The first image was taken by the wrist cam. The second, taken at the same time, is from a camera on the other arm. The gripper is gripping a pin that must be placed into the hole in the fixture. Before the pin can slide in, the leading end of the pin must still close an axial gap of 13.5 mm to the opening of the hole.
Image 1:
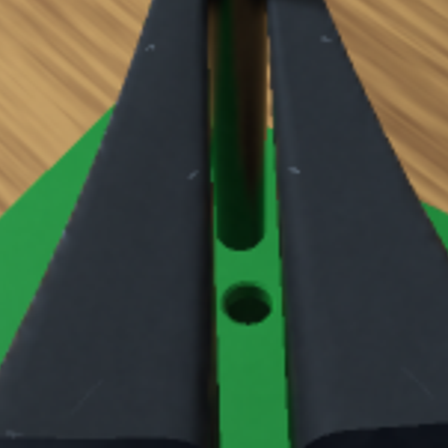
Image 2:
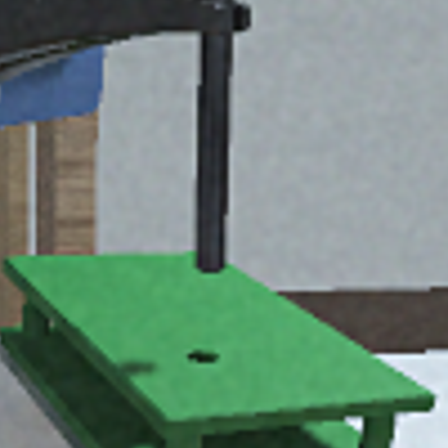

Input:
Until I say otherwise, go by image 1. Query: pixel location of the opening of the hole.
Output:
(248, 302)
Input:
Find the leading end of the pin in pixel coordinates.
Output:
(240, 232)
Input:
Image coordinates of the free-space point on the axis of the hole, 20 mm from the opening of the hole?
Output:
(244, 188)
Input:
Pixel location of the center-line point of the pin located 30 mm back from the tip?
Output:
(237, 39)
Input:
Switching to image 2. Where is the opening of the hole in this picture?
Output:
(201, 355)
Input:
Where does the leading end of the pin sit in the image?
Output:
(209, 269)
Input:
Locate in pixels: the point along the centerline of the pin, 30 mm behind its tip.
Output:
(215, 65)
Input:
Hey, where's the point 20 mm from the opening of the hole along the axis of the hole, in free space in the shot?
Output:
(214, 228)
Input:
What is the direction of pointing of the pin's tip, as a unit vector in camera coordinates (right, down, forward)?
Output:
[-0.03, 0.96, 0.29]
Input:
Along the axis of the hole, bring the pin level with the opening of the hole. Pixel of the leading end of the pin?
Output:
(201, 354)
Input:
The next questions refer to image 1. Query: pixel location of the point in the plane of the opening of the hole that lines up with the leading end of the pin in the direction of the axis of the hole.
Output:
(243, 305)
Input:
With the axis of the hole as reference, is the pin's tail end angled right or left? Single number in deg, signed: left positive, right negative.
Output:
-1
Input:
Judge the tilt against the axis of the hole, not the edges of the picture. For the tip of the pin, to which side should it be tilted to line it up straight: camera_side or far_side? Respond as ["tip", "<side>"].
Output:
["tip", "camera_side"]
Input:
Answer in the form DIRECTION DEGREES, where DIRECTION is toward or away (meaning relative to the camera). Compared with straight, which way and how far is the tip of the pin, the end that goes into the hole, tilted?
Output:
away 4
